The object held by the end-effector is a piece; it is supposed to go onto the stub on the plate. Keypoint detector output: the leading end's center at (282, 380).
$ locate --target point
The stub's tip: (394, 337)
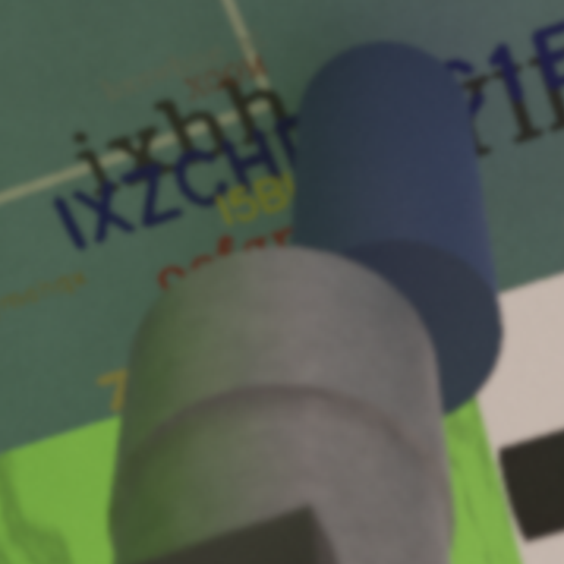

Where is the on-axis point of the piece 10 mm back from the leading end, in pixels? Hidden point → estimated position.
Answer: (282, 480)

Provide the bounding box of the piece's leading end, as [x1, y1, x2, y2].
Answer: [127, 244, 435, 502]

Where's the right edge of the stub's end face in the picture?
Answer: (503, 337)

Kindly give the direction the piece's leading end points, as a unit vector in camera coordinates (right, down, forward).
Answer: [-0.04, -0.57, 0.82]

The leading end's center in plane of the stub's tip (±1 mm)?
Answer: no

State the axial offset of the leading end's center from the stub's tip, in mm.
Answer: 6 mm

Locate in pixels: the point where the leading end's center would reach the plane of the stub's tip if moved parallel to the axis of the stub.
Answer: (285, 326)

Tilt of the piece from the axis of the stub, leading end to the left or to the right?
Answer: left

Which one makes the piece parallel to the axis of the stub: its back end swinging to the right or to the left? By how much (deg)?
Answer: left, 1.7°

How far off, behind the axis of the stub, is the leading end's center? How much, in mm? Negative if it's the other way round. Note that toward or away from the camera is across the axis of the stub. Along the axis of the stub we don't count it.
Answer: -1

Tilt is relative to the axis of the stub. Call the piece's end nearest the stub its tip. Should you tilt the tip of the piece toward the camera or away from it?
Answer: away
